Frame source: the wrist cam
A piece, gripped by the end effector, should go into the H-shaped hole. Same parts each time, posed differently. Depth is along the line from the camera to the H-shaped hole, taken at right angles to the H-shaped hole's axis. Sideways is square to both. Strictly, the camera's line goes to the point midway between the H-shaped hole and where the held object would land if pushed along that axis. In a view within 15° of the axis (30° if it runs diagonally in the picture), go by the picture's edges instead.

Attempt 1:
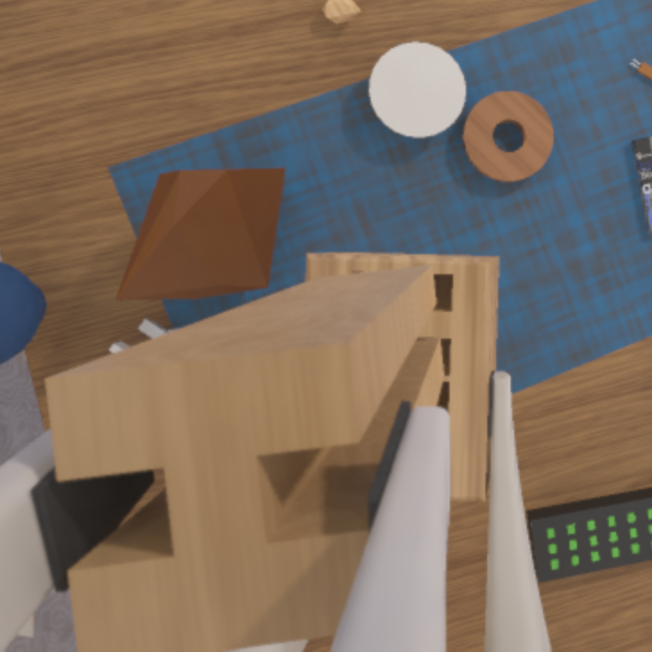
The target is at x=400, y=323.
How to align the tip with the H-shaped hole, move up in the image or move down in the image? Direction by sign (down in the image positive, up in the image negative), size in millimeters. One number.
2.8

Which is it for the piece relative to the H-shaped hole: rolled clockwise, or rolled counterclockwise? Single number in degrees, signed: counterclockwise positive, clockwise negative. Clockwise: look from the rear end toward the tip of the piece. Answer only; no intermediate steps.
8

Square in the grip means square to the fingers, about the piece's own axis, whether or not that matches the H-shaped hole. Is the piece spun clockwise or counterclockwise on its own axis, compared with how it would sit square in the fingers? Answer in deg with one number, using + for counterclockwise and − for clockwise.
8

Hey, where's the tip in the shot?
x=381, y=326

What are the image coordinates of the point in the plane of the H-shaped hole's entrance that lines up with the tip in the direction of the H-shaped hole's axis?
x=401, y=316

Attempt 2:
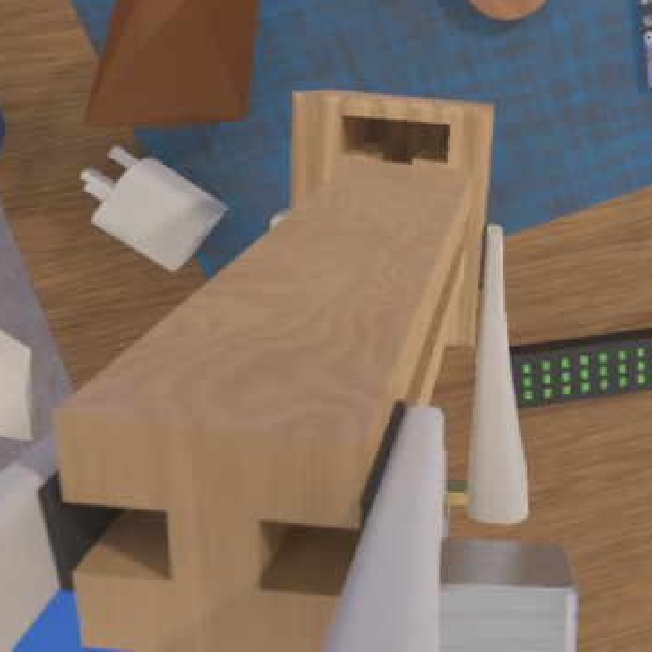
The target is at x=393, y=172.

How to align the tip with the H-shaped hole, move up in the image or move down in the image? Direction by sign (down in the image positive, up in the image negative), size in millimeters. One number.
-11.6

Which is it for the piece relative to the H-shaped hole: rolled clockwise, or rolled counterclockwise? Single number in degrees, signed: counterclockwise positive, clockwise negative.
-1

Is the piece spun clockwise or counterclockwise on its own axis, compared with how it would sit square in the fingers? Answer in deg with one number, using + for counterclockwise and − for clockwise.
-5

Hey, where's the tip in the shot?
x=410, y=220

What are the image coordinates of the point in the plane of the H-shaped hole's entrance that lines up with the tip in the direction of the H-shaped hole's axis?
x=422, y=203

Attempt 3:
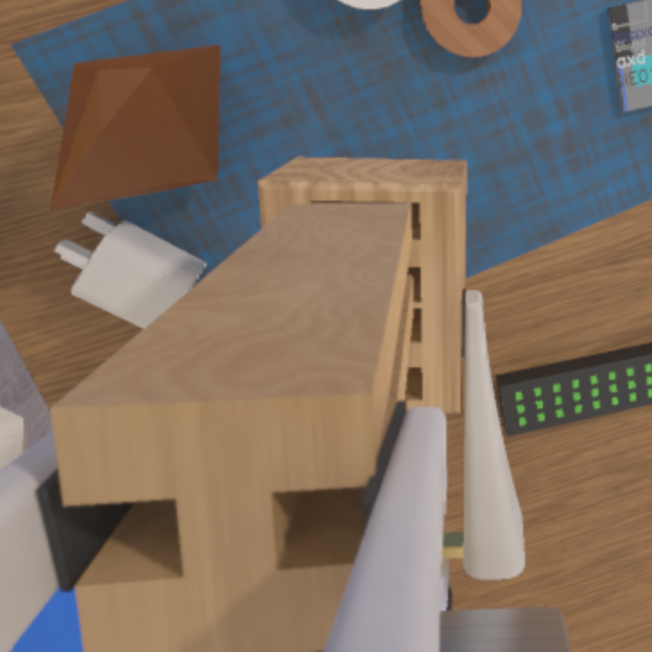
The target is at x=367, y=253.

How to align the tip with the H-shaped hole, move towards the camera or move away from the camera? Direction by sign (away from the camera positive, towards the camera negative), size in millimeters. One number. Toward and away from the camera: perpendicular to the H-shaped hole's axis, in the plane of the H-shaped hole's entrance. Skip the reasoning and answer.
4.7

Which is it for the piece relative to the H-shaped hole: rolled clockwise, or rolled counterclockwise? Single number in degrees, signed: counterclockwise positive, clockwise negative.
0

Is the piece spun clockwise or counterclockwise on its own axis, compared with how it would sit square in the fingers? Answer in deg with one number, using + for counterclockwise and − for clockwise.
0

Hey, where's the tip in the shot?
x=354, y=259

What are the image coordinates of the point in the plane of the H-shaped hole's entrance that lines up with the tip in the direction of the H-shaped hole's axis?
x=366, y=238
